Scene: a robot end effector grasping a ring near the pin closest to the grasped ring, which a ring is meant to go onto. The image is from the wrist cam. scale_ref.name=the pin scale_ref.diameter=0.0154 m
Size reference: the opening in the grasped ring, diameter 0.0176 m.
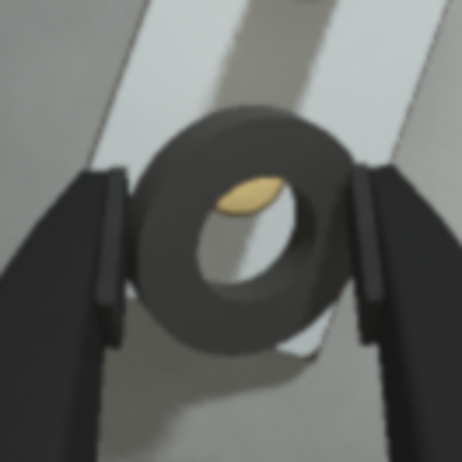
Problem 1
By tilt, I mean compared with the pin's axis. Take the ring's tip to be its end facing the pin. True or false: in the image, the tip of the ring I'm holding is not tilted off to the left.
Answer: False

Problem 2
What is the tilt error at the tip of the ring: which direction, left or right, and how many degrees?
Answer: Left, 26°

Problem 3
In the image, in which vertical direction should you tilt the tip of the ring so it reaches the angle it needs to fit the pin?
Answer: Down

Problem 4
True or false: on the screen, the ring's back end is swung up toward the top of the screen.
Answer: False

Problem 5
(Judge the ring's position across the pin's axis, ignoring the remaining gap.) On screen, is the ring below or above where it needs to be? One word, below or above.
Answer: below

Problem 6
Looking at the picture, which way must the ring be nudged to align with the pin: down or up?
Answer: Up

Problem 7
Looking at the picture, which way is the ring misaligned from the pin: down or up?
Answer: Down
